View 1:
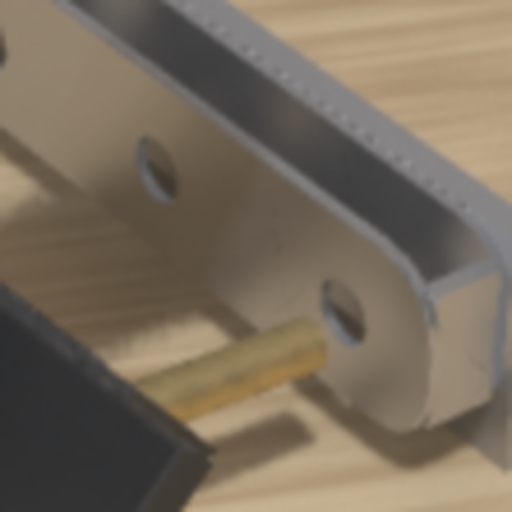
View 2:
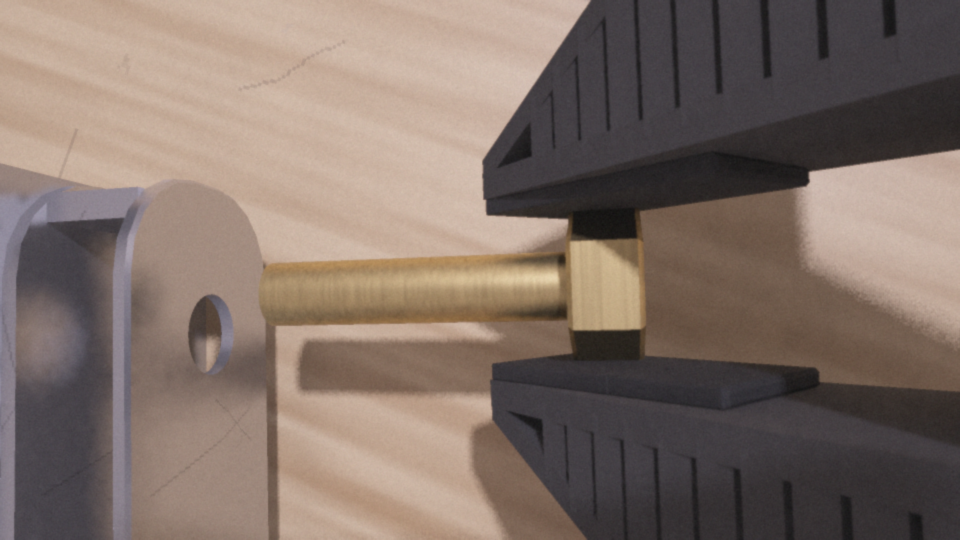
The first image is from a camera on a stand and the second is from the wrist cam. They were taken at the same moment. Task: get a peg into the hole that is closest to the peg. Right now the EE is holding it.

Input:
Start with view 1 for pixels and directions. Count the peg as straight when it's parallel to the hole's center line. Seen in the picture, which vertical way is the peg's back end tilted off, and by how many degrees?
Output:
Up, 2°
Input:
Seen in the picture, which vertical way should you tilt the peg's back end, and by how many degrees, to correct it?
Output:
Down, 2°
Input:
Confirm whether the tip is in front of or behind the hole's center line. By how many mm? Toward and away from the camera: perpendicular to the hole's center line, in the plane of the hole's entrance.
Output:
In front, 4.0 mm
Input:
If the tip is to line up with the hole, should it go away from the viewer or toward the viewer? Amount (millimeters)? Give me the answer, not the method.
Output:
Away, 4.0 mm
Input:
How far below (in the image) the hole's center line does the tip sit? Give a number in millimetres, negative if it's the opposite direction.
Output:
1.8
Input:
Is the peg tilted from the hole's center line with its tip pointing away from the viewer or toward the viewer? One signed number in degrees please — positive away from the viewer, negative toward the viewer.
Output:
1
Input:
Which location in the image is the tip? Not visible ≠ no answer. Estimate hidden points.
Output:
[310, 343]
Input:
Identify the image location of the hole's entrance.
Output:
[342, 312]
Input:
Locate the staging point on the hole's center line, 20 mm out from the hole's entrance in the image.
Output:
[212, 370]
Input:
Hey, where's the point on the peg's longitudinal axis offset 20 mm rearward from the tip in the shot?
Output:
[176, 395]
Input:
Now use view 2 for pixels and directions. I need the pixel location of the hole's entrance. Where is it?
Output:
[212, 334]
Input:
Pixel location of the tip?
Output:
[275, 294]
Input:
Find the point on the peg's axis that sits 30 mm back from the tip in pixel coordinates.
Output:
[549, 286]
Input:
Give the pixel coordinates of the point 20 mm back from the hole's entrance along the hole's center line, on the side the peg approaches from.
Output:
[382, 328]
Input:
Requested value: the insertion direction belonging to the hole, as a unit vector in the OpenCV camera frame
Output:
[-0.99, 0.04, 0.15]
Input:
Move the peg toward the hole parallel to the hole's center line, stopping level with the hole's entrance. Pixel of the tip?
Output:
[204, 297]
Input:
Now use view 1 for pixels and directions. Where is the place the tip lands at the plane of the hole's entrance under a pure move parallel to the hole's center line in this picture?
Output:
[364, 319]
